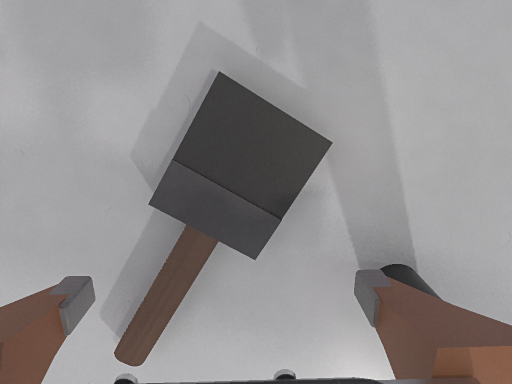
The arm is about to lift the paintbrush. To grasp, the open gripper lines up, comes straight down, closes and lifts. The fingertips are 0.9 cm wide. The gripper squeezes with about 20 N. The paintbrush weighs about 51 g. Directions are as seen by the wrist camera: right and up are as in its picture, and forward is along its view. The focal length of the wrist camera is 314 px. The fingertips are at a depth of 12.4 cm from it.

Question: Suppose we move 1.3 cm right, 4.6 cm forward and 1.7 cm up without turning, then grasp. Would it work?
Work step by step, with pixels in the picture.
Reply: Open fingertips: (163, 229) and (352, 226)
Their height above the table: 0.3 cm
Way in: clear.
The fingers overlap it by 1.0 cm from their tips.
Width at the pads: 4.5 cm
Once gripped, the pads press on it about 20° from head-on.
Weight: about 51 g
Center of mass: (211, 216), 1.0 cm horizontally from the middle of where it's gripped
The pads can hold that.
Answer: Yes

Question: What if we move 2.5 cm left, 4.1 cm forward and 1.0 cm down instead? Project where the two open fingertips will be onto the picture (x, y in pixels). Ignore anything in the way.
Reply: (86, 282) and (282, 278)

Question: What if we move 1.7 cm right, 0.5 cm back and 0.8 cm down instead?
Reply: (133, 314) and (403, 307)
